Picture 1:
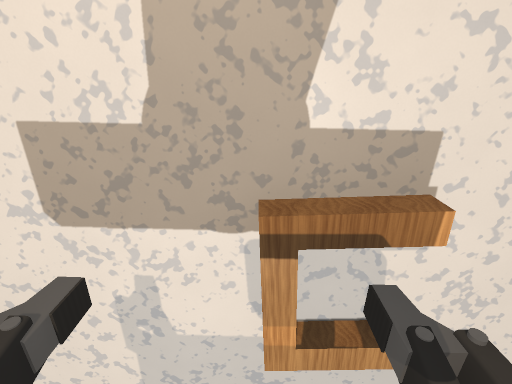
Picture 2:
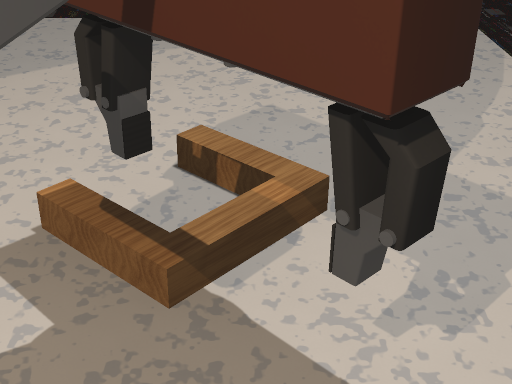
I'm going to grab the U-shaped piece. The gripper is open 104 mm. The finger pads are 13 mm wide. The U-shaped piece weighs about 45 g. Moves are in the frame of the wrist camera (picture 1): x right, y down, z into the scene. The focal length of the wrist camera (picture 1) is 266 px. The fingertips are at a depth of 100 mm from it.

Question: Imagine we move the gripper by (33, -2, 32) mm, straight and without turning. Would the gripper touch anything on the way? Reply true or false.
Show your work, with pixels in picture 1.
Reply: Path of the gripper's tip: (227, 294) to (300, 265)
Height above the table: 43 mm to 12 mm
Nothing is in the way.
Answer: false
